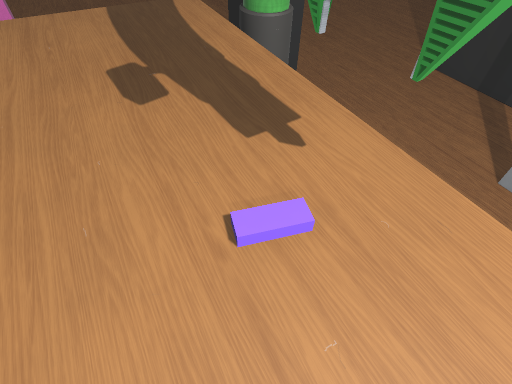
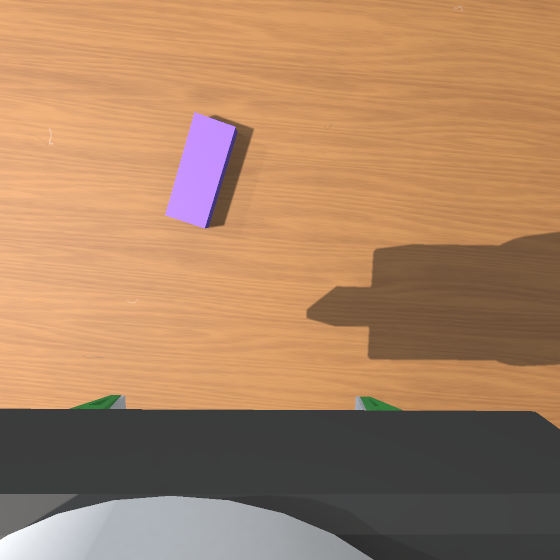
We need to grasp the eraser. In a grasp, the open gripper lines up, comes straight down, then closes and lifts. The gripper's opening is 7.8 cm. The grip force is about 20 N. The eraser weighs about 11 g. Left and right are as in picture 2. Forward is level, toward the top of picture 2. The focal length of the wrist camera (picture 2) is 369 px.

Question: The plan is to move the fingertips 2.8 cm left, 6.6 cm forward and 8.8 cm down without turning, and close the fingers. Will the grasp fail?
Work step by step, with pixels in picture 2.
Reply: Open fingertips: (130, 211) and (273, 213)
Their height above the table: 0.6 cm
Way in: clear.
The fingers overlap it by 0.5 cm from their tips.
Width at the pads: 2.2 cm
Once gripped, the pads press on it about 10° from head-on.
Weight: about 11 g
Center of mass: (201, 173), 2.2 cm horizontally from the middle of where it's gripped
The pads can hold that.
Answer: No

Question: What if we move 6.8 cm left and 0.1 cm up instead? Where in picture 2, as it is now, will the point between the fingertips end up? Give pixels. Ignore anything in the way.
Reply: (37, 406)

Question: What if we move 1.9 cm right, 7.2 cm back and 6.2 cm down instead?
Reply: (288, 471)

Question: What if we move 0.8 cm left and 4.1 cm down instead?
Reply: (231, 359)

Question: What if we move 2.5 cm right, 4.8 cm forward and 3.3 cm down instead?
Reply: (307, 254)

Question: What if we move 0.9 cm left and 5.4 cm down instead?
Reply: (231, 349)

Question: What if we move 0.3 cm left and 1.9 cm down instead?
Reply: (236, 379)

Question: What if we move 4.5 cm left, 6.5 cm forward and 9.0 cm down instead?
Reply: (170, 215)

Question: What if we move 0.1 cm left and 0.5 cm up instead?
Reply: (236, 409)
